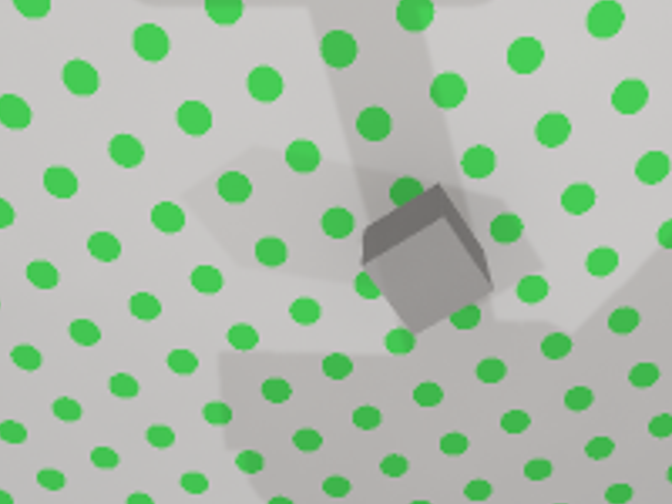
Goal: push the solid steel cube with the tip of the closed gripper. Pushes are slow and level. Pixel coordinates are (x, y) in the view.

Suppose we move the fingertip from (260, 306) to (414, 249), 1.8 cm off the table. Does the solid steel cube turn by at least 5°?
Yes.
